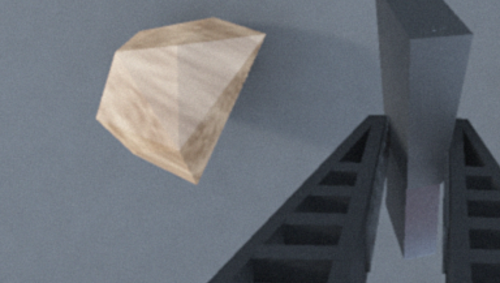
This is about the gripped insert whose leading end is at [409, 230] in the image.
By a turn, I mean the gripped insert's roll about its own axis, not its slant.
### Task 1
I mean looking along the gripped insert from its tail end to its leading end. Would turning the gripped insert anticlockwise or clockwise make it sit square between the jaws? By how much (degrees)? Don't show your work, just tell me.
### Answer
clockwise, 18°
